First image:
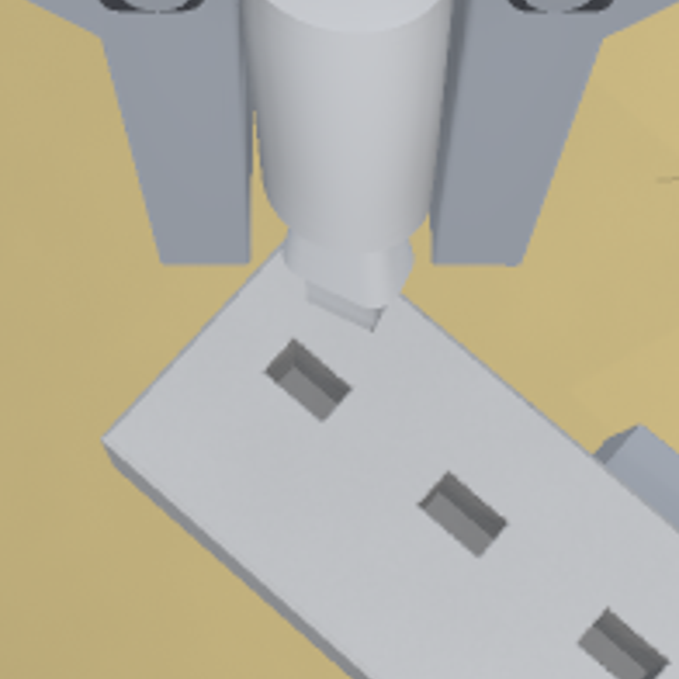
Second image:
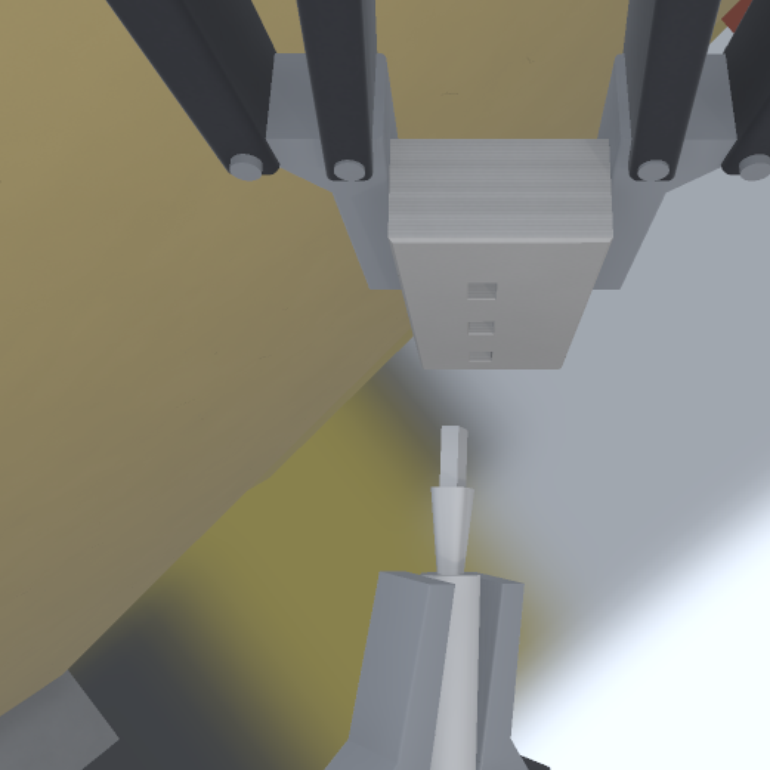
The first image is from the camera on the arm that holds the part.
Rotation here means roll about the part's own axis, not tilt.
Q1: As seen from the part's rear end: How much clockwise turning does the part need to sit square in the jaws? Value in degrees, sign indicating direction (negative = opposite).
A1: -27
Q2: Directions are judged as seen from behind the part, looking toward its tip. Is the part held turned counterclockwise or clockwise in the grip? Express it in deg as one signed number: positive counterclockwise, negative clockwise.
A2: -27
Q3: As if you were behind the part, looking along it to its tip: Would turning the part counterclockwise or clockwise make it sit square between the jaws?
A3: Counterclockwise
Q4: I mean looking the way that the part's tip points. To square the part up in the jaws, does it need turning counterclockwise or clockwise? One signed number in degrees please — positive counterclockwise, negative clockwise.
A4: 27
